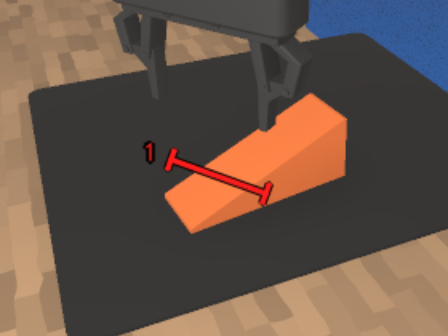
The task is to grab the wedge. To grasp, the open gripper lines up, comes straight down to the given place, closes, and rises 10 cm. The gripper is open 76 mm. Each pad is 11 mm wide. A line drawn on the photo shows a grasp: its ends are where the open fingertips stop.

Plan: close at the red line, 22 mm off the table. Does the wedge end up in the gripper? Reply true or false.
false
